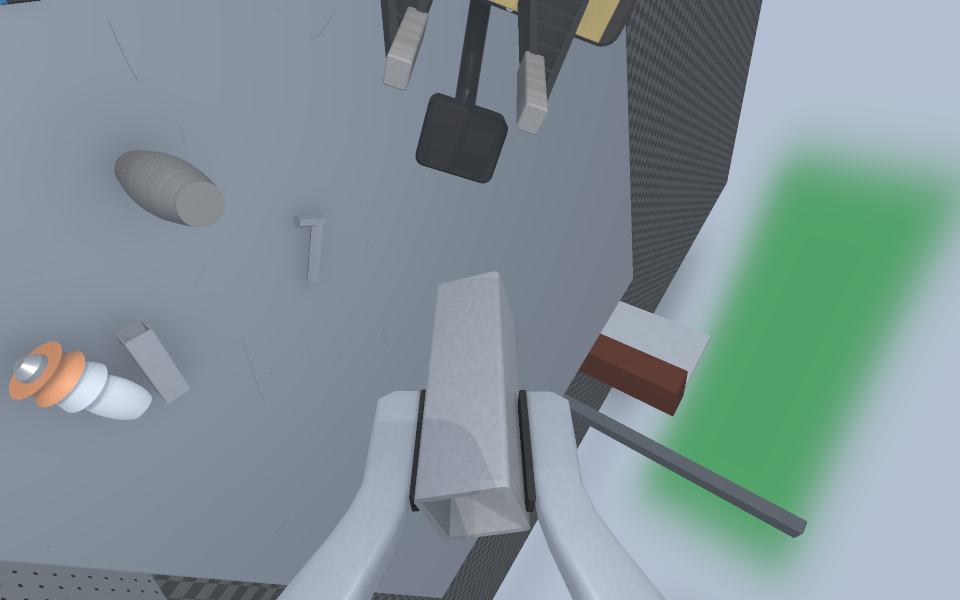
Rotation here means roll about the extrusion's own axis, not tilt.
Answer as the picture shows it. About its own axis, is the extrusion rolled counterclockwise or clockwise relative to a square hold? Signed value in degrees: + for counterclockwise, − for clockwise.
17
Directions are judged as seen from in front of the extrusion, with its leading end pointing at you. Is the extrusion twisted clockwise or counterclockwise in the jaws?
Clockwise
